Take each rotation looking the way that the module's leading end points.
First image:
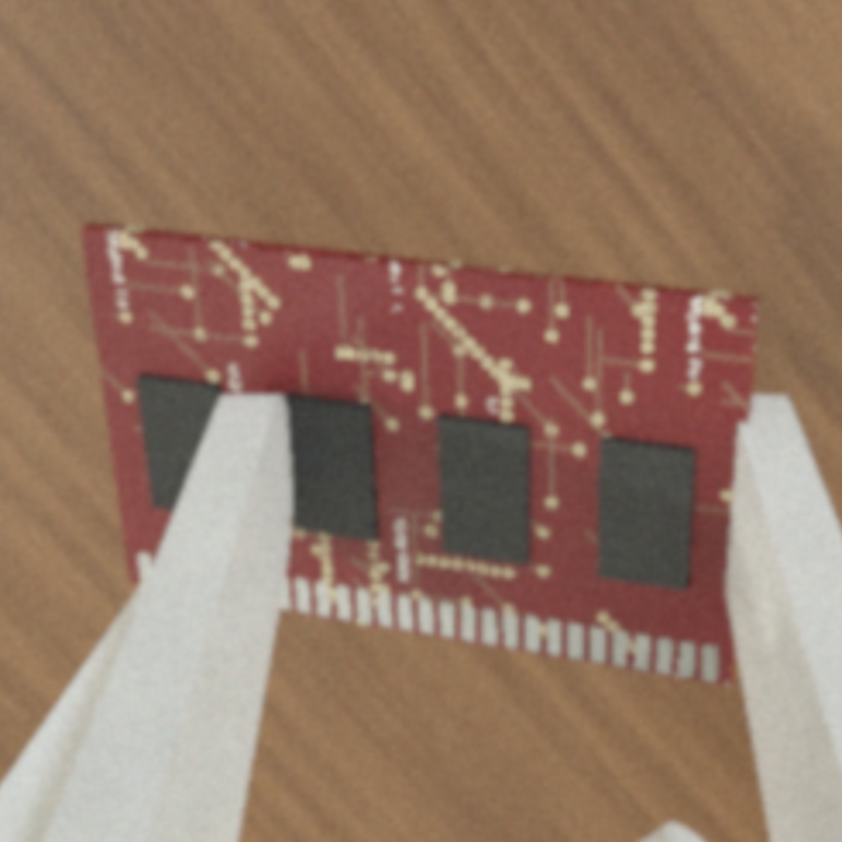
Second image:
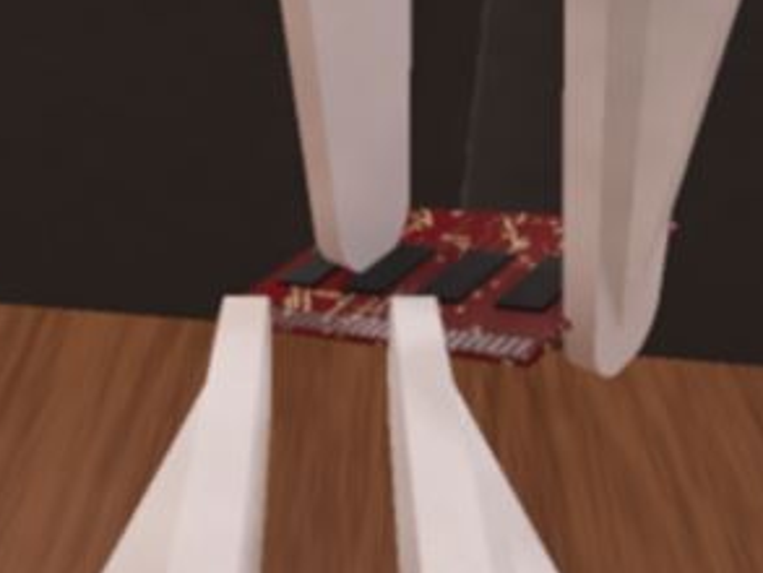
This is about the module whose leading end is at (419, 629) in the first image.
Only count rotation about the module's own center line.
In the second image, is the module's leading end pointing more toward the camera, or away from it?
Toward
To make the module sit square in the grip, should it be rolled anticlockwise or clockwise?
Anticlockwise
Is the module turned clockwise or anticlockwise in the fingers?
Clockwise
